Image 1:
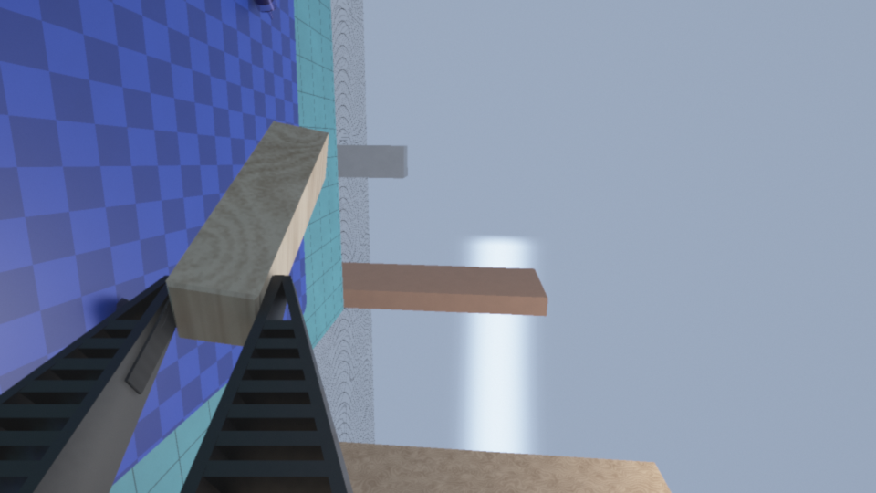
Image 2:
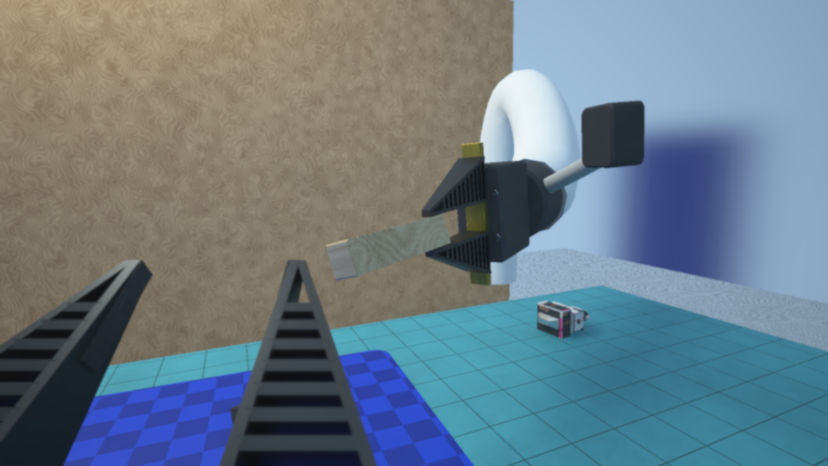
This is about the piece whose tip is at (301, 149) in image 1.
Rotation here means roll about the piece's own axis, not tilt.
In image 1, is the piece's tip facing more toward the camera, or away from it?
Away
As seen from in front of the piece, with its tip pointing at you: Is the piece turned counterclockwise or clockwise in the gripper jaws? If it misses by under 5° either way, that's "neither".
Counterclockwise
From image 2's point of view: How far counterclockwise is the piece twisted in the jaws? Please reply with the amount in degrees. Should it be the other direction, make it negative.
13.2
